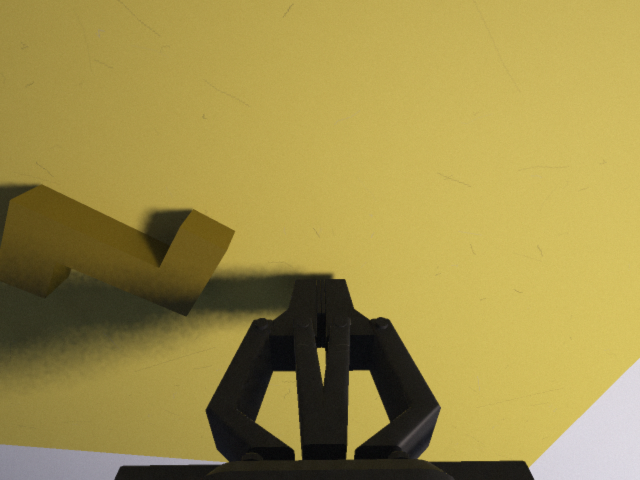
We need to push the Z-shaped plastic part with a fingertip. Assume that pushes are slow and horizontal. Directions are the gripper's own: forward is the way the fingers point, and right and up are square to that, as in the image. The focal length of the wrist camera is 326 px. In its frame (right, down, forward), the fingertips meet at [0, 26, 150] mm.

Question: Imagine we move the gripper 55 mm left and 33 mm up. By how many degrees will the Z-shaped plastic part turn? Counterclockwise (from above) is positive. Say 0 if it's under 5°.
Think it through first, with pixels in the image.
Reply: The push goes from [320, 296] to [184, 233].
In the image, it goes mostly left.
The center of mass is at [118, 254]. Projected to the push's height, it's at [121, 250].
The push's line passes above the center of mass.
Pushing left, above the center of mass, turns it counterclockwise.
Answer: 22

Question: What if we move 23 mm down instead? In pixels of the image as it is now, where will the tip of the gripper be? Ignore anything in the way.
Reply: [320, 332]
